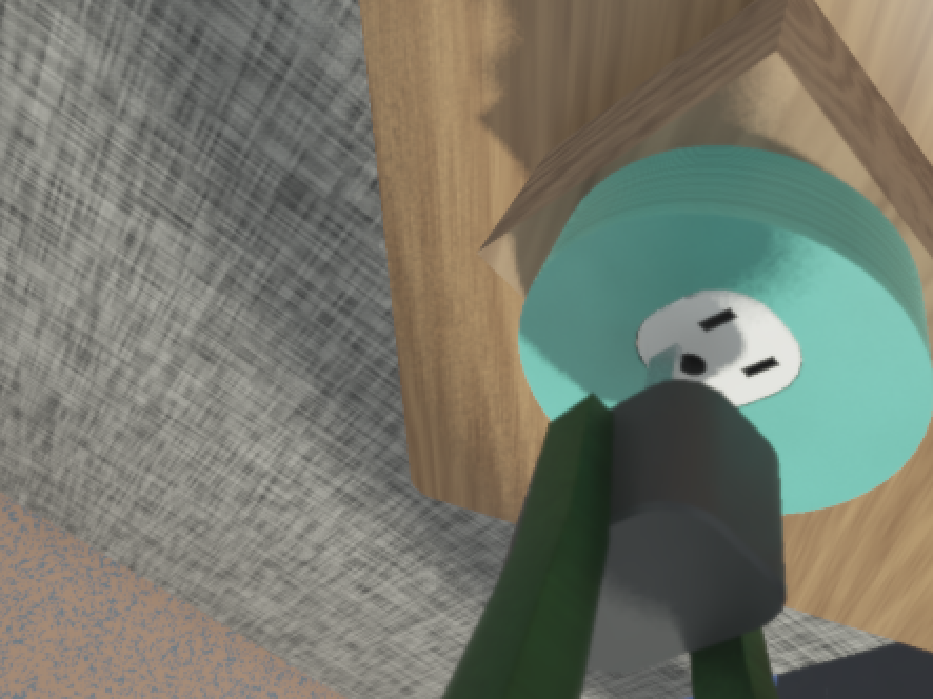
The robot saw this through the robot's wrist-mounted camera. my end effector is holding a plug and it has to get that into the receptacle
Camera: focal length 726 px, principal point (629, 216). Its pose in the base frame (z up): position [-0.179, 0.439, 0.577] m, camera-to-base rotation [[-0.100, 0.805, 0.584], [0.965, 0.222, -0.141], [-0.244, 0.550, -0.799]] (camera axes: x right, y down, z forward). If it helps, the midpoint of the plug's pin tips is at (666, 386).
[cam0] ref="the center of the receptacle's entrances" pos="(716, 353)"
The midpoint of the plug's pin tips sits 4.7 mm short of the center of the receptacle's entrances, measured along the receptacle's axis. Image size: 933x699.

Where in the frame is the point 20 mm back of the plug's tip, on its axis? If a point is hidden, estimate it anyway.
(654, 472)
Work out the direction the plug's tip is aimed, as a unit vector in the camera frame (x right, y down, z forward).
[0.14, -0.48, 0.87]
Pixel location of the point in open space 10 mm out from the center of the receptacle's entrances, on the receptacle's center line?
(707, 394)
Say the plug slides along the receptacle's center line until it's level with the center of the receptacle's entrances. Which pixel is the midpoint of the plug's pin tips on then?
(671, 368)
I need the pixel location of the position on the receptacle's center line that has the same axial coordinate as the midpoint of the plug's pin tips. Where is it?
(712, 372)
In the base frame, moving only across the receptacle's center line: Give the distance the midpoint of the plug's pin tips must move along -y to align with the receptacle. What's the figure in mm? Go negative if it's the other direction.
-8
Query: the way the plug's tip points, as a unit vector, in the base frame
[0.11, -0.09, -0.99]
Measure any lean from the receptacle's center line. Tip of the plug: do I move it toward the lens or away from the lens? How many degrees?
Toward the lens, 6°
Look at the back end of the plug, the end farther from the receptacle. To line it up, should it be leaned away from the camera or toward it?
Away
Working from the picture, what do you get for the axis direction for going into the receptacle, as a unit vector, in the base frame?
[0.00, 0.00, -1.00]
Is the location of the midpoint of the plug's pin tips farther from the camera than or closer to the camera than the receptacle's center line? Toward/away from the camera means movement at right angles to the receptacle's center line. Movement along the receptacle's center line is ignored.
Farther
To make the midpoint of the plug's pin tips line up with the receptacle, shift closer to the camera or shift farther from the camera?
Closer
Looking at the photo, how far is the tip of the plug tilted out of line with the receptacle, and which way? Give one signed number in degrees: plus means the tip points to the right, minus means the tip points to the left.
-5°
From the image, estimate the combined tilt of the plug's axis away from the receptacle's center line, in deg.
8
